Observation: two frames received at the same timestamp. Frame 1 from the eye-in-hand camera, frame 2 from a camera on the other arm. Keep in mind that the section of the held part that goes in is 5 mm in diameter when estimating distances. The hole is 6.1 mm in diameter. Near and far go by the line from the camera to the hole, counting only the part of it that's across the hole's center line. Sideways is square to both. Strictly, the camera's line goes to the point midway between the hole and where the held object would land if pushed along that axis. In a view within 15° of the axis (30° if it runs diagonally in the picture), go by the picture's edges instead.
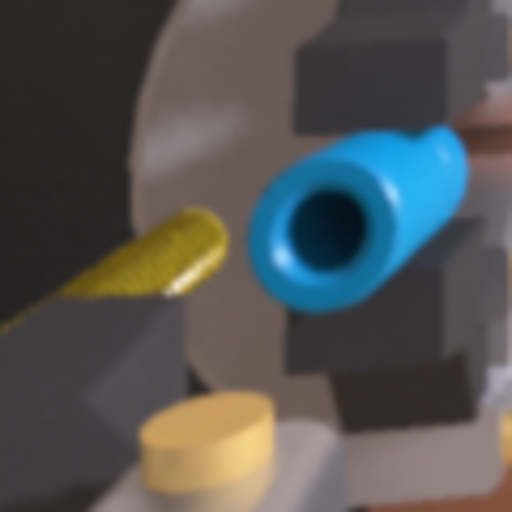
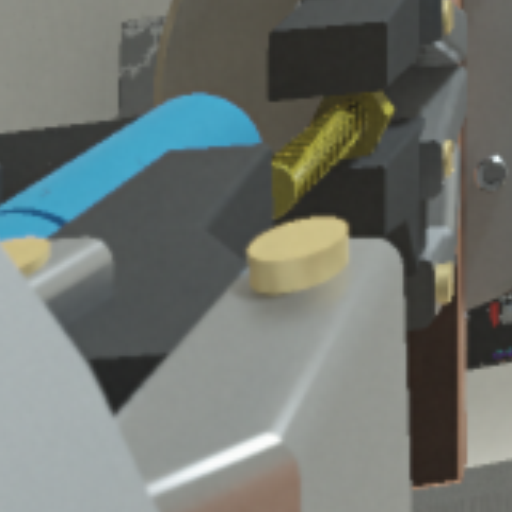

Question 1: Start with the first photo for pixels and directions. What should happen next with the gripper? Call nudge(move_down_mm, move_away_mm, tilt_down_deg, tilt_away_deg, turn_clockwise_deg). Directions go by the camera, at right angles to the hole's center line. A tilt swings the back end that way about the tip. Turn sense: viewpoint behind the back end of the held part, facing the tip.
nudge(4.2, -5.0, -4, -11, 0)
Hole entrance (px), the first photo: [323, 233]
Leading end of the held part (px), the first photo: [192, 243]
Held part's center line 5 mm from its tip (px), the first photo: [156, 270]
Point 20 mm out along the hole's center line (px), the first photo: [242, 289]
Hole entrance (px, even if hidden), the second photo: [197, 162]
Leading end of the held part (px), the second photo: [268, 192]
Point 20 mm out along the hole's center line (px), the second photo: [302, 82]
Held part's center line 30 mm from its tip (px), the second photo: [348, 122]
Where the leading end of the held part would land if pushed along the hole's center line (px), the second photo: [215, 241]
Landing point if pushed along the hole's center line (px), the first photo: [235, 220]
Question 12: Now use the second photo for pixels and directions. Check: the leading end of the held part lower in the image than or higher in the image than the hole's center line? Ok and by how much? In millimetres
Lower, 6 mm
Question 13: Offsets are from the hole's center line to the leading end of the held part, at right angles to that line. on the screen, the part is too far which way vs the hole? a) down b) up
a
